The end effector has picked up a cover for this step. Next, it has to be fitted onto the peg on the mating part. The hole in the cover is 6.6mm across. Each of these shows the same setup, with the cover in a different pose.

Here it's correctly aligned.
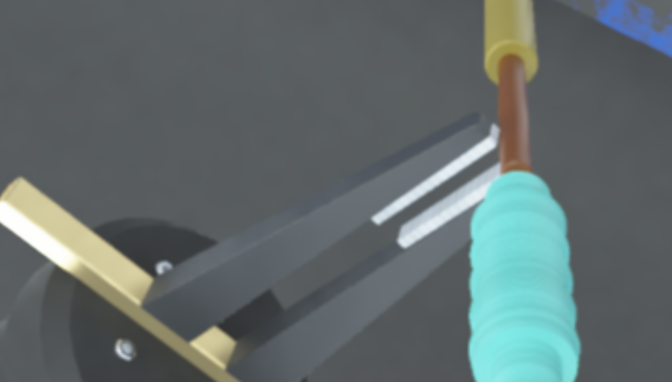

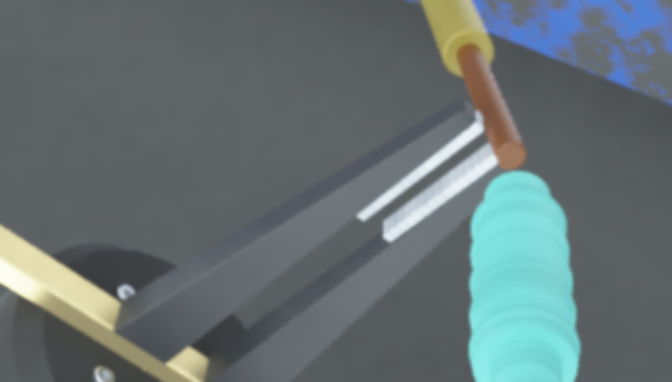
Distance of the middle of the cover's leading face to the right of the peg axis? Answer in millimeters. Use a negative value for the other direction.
-2.1

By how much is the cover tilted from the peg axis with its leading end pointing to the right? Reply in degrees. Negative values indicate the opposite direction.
10.1
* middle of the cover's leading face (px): [517, 199]
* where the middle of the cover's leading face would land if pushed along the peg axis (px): [500, 157]

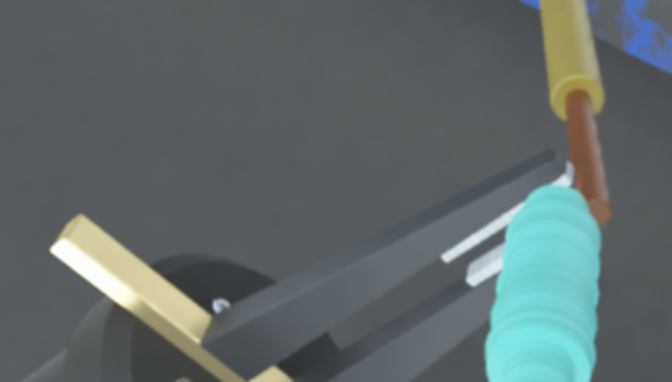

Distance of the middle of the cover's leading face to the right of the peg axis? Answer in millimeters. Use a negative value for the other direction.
-7.2

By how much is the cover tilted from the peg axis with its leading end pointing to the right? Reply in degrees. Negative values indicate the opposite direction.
6.0
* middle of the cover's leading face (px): [556, 212]
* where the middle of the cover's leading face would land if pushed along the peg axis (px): [555, 208]

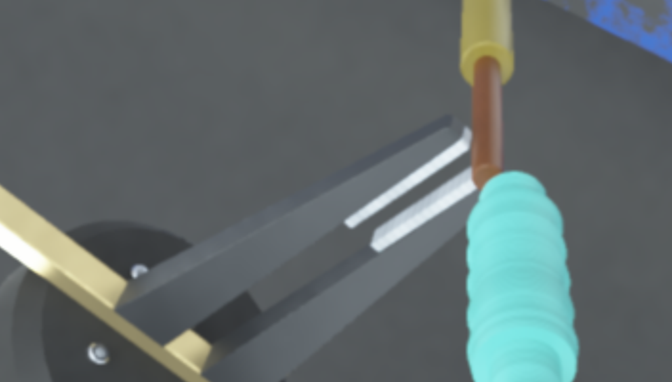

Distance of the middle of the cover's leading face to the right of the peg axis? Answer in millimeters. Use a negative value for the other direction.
4.7

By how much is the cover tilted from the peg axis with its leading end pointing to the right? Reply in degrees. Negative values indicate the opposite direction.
-0.7
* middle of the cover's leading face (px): [513, 199]
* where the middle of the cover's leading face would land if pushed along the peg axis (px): [512, 182]

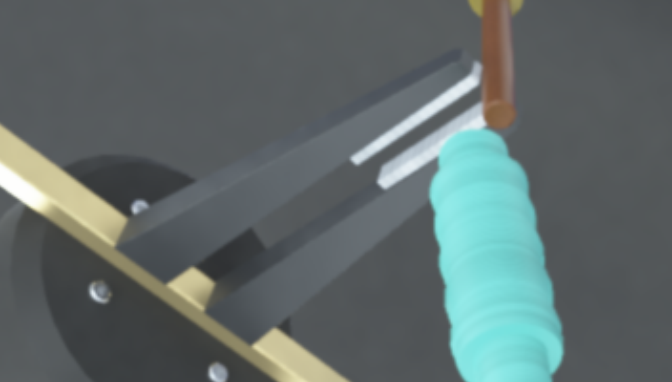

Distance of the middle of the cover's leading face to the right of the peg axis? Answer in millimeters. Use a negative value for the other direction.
-4.9

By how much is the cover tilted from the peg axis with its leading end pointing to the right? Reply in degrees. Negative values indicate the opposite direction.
-7.0
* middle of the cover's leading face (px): [472, 154]
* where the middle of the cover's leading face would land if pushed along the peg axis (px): [472, 129]

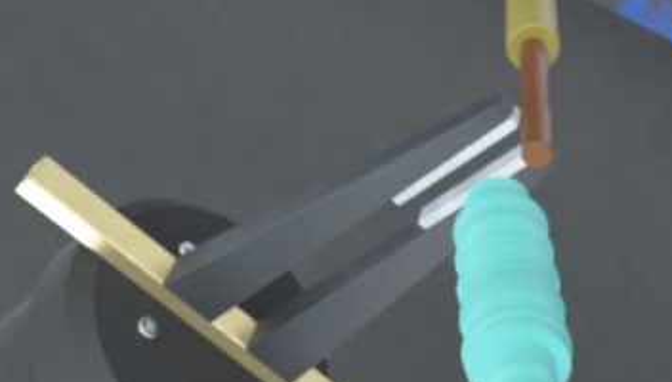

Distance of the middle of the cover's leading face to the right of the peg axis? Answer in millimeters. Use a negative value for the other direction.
-7.7

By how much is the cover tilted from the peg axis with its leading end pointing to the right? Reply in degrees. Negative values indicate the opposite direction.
-4.5
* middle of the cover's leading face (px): [497, 204]
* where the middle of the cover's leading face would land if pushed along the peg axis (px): [497, 172]
